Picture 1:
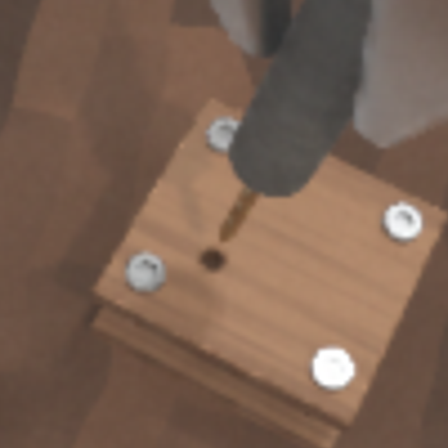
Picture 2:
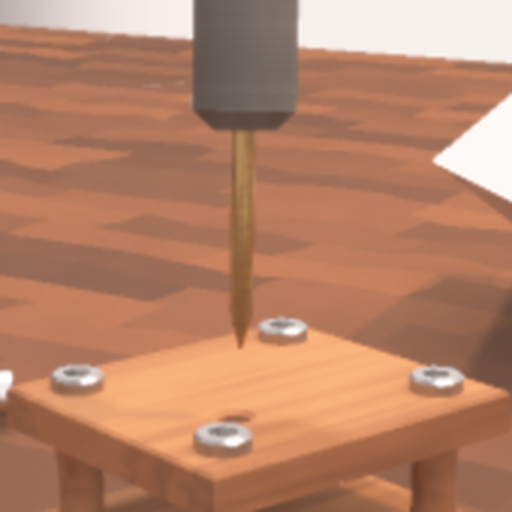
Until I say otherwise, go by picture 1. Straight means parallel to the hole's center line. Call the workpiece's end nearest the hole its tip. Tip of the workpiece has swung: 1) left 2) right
1

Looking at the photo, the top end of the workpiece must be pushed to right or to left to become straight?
left

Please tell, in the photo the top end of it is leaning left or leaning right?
right

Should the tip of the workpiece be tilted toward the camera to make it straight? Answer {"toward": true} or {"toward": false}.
{"toward": false}

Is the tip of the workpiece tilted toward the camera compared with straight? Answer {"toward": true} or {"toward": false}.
{"toward": true}
